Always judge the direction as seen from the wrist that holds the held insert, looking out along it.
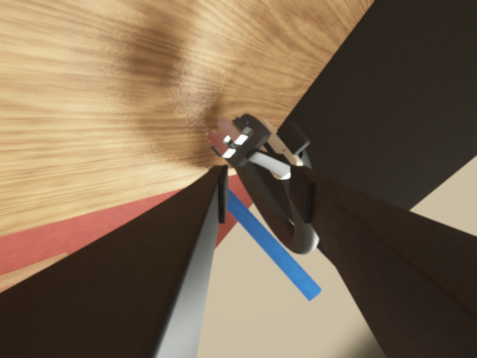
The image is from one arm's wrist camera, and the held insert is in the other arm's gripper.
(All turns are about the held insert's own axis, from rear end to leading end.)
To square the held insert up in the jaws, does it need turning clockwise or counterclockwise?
counterclockwise

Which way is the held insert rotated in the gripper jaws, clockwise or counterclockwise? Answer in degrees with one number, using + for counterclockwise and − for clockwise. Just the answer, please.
-6
